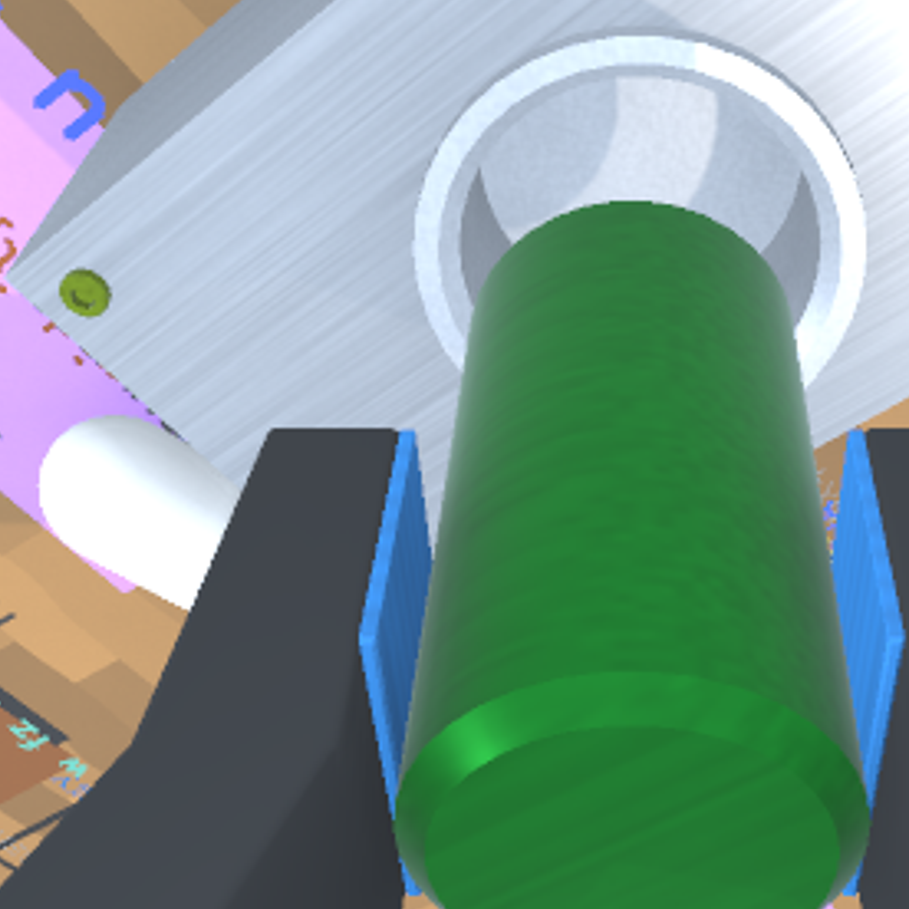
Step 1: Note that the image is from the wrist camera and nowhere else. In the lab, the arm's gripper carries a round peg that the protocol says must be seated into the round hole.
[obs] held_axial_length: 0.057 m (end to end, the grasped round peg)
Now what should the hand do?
It's lined up and straight, so push it straight in.
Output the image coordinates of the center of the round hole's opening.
x=639, y=267
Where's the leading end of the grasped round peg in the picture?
x=631, y=341
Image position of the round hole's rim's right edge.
x=821, y=270
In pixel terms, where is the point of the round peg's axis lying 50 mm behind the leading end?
x=631, y=776
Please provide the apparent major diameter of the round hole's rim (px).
364 px
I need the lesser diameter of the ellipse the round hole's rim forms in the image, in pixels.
333 px
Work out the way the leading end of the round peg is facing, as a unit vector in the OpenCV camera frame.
[0.00, -0.70, 0.72]
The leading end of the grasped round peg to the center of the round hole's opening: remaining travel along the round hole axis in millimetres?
11.1 mm
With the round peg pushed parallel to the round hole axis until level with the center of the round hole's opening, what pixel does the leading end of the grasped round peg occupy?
x=632, y=278
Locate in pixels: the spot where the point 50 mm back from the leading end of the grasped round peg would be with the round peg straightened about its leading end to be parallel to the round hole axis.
x=624, y=768
